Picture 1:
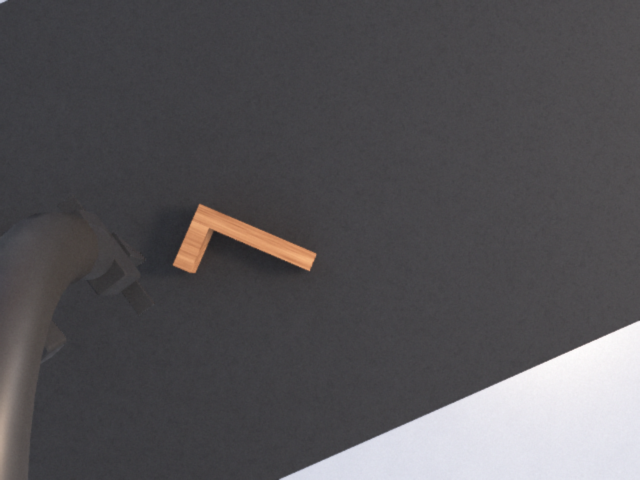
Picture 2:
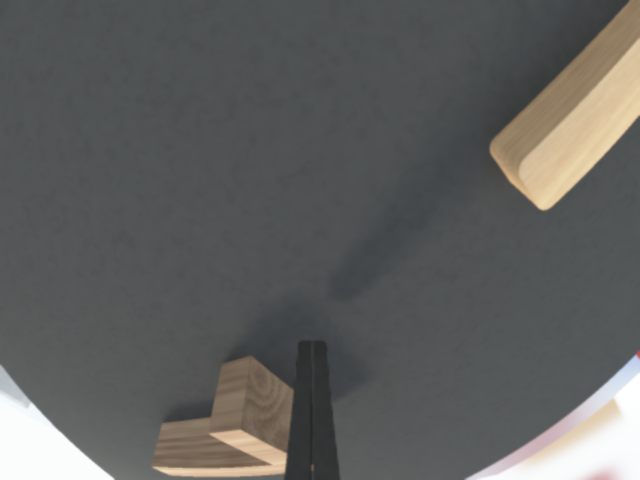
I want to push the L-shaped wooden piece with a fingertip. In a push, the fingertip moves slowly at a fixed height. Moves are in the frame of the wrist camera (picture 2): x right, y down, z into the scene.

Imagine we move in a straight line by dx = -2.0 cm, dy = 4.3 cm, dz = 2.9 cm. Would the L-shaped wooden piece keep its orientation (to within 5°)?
Yes.
